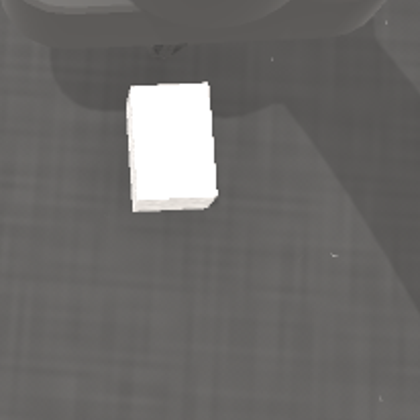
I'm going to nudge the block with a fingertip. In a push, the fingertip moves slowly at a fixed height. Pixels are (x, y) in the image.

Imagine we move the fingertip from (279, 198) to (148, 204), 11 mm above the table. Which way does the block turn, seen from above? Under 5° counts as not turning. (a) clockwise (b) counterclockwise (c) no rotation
a

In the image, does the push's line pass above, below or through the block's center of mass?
Below it

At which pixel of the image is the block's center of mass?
(169, 148)

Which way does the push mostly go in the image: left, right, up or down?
left
